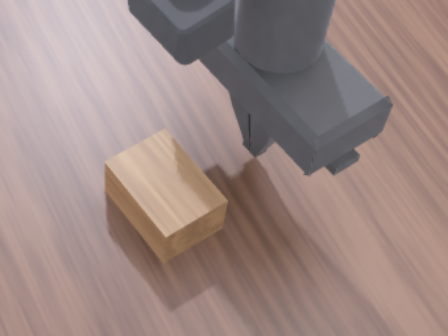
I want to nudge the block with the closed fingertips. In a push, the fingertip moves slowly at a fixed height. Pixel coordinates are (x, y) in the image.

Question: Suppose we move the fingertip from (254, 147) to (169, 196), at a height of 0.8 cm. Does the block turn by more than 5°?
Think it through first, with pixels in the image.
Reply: In the image, it goes mostly left.
The center of mass is at (164, 195). Projected to the push's height, it's at (163, 201).
The push's line passes through the center of mass.
Pushing left, through the center of mass, slides it with almost no turn.
Answer: No.
